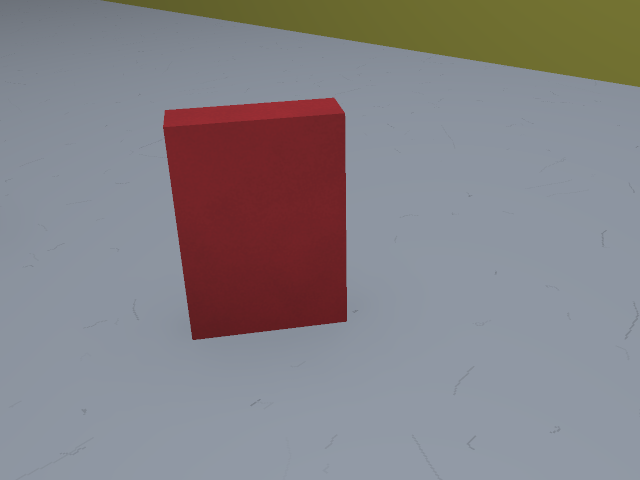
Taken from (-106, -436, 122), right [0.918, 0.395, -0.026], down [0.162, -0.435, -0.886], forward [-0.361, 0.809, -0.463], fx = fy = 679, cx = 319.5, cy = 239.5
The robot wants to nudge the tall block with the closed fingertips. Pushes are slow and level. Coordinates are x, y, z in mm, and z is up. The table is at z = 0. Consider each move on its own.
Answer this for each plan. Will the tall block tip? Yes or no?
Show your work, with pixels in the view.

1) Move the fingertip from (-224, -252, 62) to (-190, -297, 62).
Center of mass: (261, 222)
Path: (214, 95) to (238, 154)
The push is 62 mm up, and the edge of the base is 9 mm past the center of mass.
Tipping takes table friction over about 0.1, and most tables have more.
Answer: Yes

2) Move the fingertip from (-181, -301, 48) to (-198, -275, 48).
Center of mass: (261, 222)
Path: (267, 217) to (256, 173)
The push is 48 mm up, and the edge of the base is 8 mm past the center of mass.
Tipping takes table friction over about 0.2, and most tables have more.
Answer: Yes
